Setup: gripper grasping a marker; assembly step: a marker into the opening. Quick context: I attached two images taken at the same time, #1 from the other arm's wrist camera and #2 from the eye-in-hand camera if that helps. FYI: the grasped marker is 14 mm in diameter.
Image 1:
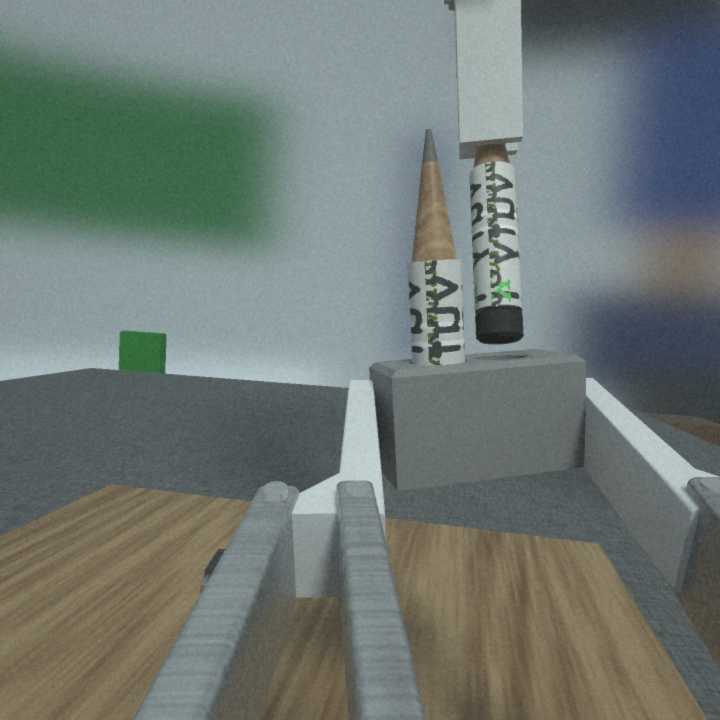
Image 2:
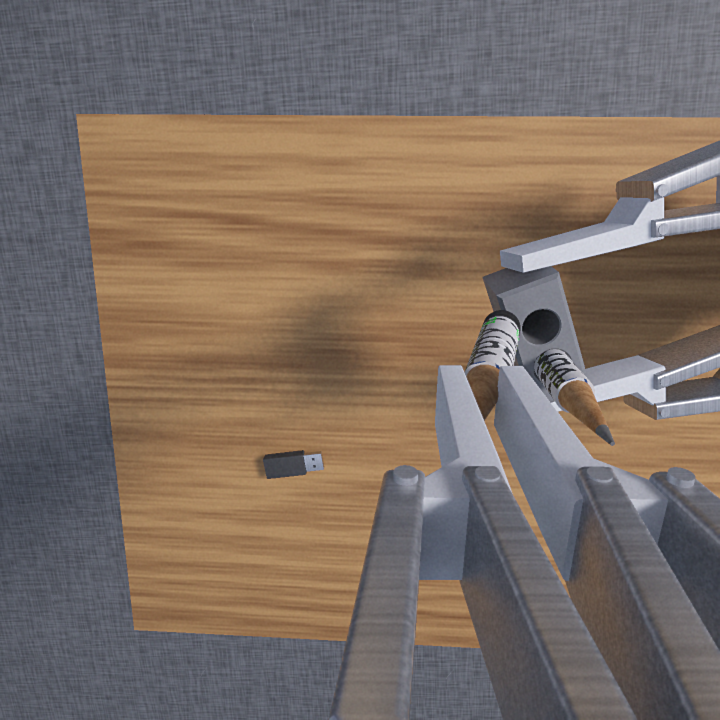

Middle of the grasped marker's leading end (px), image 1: (499, 340)
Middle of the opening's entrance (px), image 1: (499, 356)
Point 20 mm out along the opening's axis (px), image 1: (497, 282)
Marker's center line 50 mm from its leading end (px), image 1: (492, 186)
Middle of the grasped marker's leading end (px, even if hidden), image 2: (501, 326)
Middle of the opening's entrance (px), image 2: (541, 327)
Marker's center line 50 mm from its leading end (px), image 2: (487, 377)
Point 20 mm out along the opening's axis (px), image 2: (557, 345)
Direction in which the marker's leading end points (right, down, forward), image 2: [0.30, -0.36, 0.88]
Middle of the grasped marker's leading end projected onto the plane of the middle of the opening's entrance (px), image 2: (500, 324)
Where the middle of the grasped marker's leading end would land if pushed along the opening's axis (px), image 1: (500, 350)
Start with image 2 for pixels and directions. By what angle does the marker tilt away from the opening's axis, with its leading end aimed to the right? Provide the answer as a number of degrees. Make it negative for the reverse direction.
17
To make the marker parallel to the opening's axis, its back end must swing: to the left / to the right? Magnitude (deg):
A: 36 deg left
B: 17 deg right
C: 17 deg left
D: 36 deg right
B
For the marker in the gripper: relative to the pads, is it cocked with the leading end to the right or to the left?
Right
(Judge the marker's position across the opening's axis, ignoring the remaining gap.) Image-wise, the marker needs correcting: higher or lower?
Lower
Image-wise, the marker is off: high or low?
High
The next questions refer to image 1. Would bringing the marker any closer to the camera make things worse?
No
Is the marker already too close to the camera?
No
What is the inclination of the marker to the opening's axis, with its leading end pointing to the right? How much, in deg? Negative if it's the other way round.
1
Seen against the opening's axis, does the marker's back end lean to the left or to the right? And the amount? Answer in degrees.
Left, 1 deg
